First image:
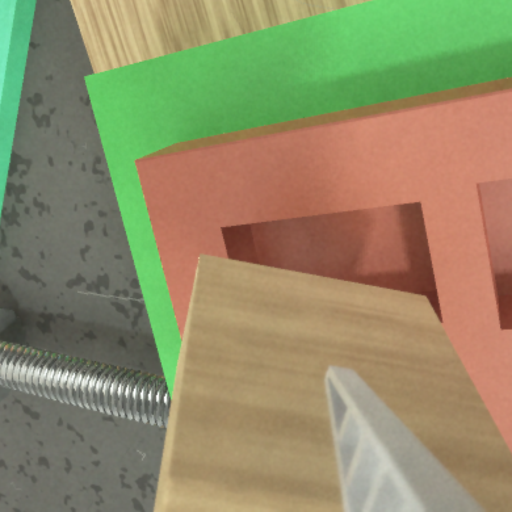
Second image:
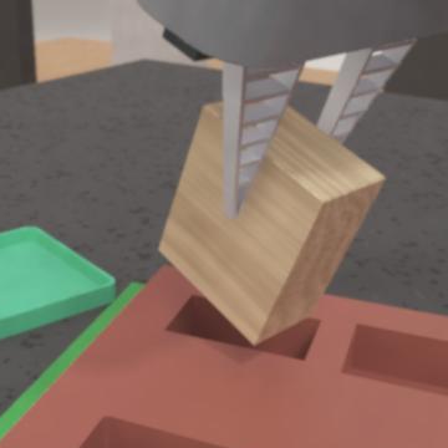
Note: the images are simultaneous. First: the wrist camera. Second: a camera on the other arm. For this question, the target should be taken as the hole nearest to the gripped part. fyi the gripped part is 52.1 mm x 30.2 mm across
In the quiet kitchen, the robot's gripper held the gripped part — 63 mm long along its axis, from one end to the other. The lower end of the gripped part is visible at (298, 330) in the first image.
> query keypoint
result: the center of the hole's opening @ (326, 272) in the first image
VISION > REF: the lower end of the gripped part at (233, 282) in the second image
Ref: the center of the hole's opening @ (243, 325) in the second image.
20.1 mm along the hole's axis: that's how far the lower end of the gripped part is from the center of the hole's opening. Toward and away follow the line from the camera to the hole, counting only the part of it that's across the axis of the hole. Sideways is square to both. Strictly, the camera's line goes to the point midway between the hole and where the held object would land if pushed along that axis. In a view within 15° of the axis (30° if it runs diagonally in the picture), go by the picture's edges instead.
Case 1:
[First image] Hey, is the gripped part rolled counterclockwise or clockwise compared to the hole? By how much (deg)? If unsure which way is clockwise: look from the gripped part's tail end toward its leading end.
Clockwise, 27°
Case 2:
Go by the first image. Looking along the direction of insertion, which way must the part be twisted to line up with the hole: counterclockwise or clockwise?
counterclockwise
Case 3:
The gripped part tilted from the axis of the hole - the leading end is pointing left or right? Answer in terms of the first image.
Left
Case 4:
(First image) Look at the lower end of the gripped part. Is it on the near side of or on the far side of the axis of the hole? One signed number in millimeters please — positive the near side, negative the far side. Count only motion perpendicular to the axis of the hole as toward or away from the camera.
-7
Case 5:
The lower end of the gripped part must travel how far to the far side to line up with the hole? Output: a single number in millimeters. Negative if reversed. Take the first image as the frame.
-7
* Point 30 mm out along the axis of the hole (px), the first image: (295, 324)
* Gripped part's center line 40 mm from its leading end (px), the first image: (318, 464)
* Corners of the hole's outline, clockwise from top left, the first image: (220, 227), (420, 201), (443, 322), (246, 332)
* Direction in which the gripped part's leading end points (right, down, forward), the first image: [0.01, -0.34, 0.94]
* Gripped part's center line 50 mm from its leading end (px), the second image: (279, 172)
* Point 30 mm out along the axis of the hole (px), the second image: (248, 253)
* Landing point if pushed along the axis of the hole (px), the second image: (230, 330)
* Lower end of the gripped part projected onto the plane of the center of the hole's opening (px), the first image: (318, 294)
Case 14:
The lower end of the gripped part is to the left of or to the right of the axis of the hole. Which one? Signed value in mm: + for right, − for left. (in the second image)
-5
